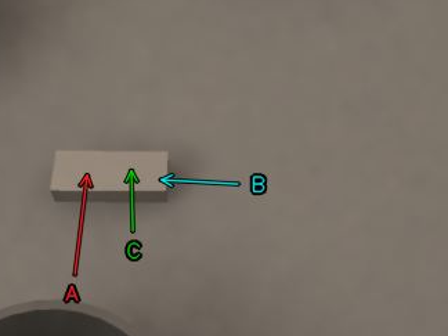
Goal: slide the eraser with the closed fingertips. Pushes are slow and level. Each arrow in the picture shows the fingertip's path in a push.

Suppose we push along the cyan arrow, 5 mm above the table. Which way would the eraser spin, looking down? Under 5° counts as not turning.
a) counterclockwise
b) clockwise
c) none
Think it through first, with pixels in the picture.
The push goes from [238, 184] to [161, 179].
In the picture, it goes mostly left.
The center of mass is at [111, 176].
The push's line passes through the center of mass.
Pushing left, through the center of mass, slides it with almost no turn.
Answer: c
